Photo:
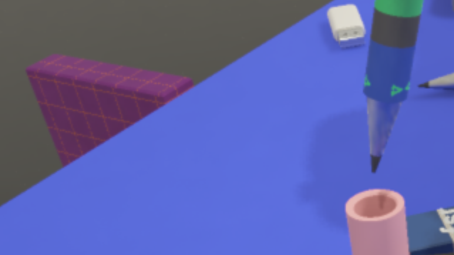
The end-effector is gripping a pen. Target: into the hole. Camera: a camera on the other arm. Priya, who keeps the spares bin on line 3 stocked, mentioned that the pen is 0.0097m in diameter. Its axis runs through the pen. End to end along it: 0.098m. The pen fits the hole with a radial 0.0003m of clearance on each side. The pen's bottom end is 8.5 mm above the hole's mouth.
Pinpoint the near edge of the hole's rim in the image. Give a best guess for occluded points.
(376, 216)
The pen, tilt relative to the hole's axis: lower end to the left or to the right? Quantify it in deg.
Left, 14°
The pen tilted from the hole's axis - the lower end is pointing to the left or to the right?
Left
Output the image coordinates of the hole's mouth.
(374, 204)
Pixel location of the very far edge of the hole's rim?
(373, 193)
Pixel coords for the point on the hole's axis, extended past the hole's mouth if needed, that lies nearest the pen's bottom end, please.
(370, 173)
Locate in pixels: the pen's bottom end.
(373, 172)
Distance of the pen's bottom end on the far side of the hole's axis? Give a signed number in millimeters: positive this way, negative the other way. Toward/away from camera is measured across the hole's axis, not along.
0.4
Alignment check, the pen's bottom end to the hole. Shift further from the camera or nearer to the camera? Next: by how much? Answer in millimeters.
Nearer, 0.4 mm
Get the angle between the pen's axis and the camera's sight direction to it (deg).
63°
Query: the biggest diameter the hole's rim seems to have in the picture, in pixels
43 px
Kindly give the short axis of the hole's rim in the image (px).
23 px
